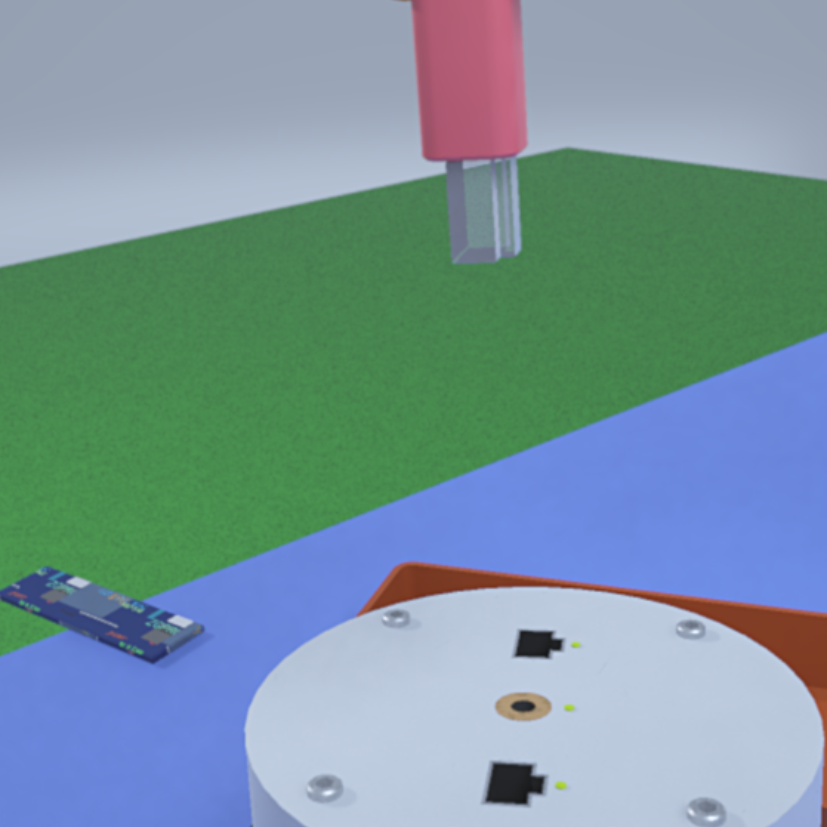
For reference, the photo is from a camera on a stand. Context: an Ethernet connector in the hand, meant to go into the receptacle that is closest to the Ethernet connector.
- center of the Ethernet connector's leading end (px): [481, 254]
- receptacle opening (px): [509, 783]
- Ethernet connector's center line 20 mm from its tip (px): [473, 119]
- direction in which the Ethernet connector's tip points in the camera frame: [0.08, 0.96, 0.28]
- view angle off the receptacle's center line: 57°
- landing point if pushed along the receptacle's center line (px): [498, 783]
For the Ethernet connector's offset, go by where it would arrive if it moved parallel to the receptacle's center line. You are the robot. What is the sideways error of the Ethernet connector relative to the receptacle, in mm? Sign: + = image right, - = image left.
-1.8 mm
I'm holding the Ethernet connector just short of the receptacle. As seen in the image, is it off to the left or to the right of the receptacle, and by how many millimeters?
To the left, 1.8 mm
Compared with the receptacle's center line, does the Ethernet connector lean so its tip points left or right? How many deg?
2° right
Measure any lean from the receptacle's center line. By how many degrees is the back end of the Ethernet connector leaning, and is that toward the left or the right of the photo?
2°, toward the left.
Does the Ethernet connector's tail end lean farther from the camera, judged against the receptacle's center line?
no
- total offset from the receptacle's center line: 1.8 mm
